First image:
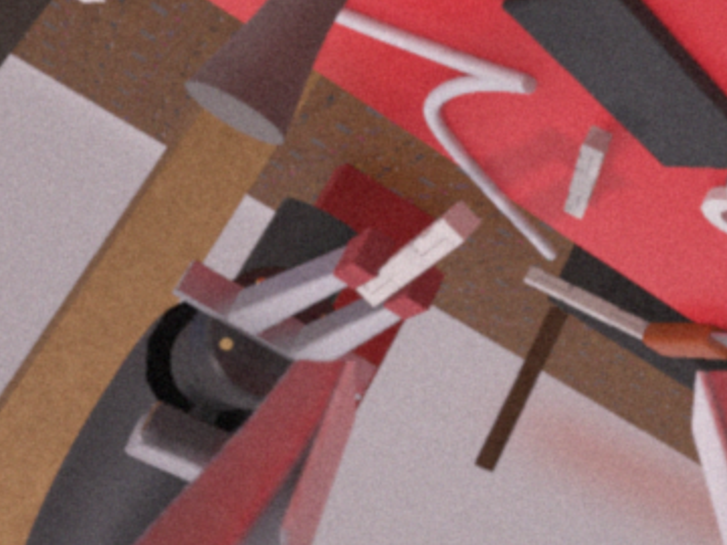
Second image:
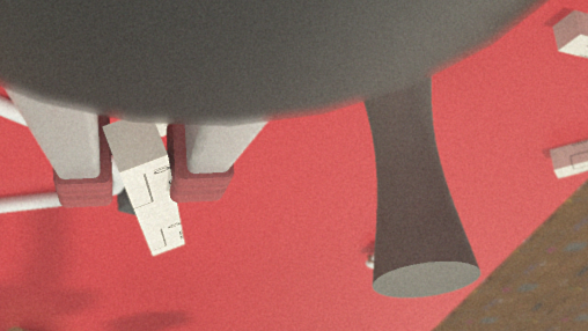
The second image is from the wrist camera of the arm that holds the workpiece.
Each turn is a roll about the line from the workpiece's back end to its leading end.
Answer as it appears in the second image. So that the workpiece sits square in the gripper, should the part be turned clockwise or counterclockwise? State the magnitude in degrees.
Clockwise, 17 deg
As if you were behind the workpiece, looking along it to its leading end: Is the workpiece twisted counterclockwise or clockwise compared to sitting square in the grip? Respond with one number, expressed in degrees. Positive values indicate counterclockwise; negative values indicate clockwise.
+17
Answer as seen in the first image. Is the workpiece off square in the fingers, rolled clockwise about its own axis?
Yes
